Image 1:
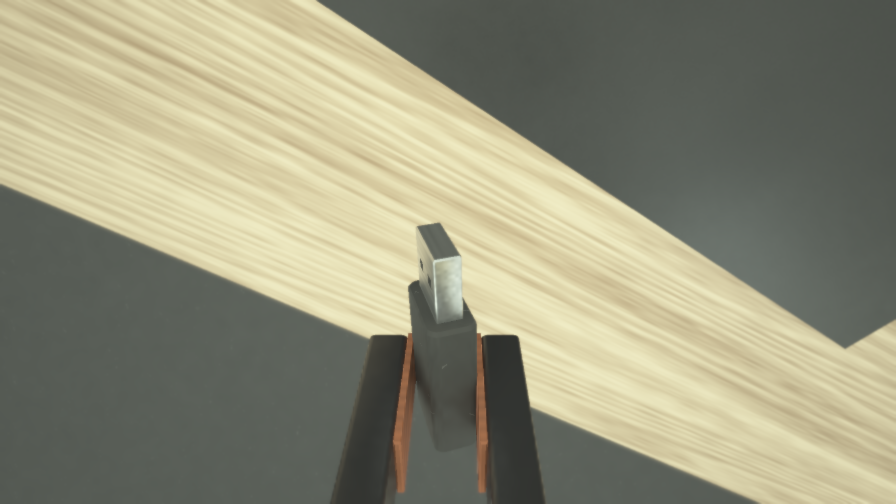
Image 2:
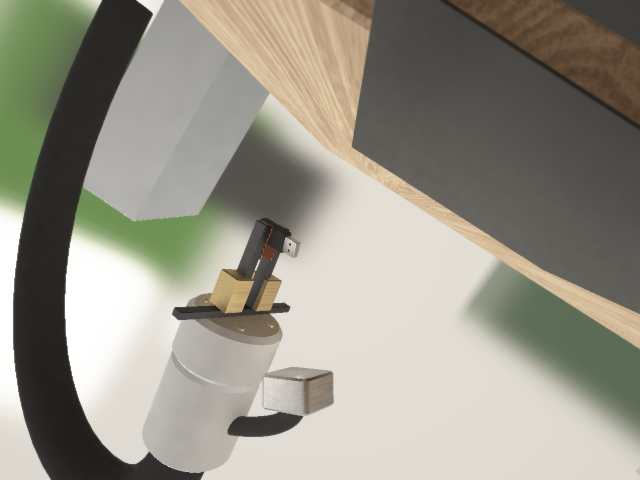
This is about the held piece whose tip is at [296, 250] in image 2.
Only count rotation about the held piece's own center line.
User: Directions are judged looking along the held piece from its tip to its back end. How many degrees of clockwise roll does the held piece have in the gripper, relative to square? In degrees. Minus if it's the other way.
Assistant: -17
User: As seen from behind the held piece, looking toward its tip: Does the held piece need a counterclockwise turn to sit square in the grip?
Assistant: Yes
